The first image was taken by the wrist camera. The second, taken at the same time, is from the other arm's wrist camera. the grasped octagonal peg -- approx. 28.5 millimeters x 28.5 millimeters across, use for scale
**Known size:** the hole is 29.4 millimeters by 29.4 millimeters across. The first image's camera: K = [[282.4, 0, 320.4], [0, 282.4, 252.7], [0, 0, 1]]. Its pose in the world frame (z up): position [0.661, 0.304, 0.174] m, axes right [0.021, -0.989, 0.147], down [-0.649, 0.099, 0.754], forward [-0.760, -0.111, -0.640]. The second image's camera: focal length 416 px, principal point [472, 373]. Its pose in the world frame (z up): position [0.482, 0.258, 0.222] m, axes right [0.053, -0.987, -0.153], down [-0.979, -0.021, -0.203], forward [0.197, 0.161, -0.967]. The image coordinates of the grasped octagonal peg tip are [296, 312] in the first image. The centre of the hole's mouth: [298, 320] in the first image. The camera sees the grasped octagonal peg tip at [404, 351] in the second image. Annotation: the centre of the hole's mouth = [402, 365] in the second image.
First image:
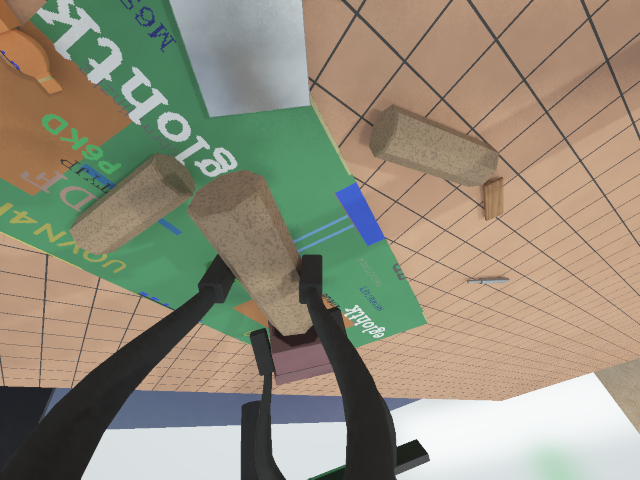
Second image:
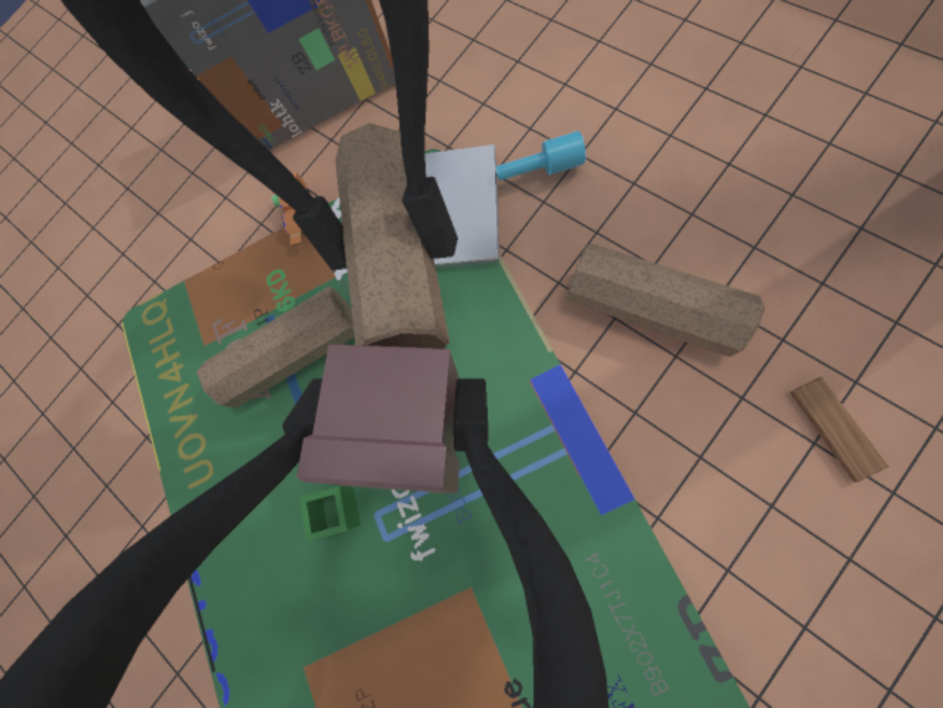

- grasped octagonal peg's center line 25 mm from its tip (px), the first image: [281, 287]
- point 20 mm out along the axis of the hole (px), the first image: [296, 299]
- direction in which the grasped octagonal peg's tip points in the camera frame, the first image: [0.25, 0.67, 0.70]
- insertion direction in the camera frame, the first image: [-0.01, 0.72, 0.70]
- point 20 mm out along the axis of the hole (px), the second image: [409, 308]
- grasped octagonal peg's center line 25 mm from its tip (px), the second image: [394, 286]
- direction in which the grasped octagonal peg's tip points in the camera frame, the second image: [0.19, 0.93, -0.32]
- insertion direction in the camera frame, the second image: [-0.07, 0.96, -0.29]
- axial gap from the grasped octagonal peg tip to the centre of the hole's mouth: 5 mm
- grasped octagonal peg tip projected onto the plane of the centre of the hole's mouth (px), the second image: [402, 367]
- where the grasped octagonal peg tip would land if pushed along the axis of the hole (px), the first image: [297, 317]

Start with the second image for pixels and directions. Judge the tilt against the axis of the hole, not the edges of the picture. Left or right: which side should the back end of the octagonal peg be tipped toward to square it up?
Right

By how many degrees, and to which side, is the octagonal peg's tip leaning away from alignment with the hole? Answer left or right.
14 degrees, right

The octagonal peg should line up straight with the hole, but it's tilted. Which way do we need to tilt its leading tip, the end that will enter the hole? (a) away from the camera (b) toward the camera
a

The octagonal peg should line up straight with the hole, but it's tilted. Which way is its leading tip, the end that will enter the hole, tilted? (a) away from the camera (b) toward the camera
b

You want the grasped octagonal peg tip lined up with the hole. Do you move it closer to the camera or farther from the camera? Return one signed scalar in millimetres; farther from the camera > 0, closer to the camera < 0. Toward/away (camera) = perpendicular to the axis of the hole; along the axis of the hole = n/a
-2

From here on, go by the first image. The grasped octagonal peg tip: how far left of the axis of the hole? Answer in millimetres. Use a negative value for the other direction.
+1

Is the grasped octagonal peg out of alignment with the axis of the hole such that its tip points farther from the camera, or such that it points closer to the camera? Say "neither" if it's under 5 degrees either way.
neither
